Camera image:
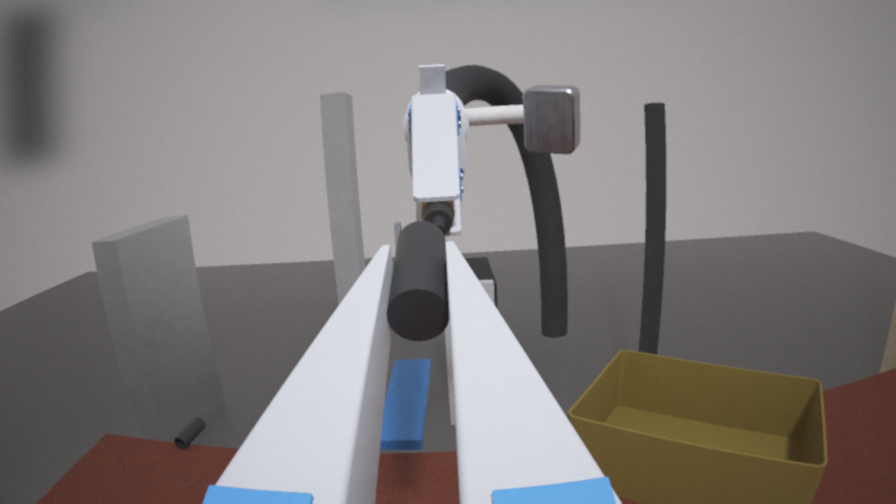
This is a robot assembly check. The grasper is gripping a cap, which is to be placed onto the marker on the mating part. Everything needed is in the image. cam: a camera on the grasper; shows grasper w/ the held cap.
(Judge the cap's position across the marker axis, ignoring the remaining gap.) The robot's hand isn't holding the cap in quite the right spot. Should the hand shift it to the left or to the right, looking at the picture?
It should shift it to the right.
